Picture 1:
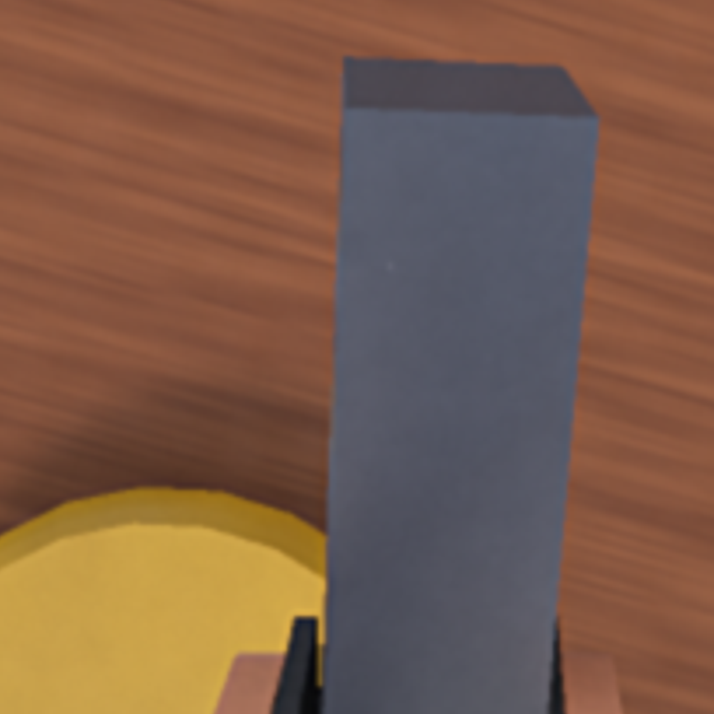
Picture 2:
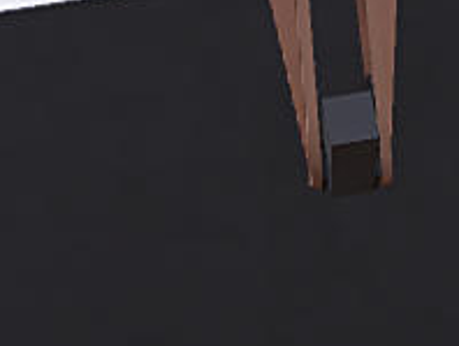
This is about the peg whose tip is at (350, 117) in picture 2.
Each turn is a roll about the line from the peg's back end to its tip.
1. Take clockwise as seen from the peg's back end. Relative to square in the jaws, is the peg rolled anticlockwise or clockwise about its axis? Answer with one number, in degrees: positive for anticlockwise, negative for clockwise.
-5.8
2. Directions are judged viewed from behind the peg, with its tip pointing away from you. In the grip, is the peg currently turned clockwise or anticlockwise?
clockwise
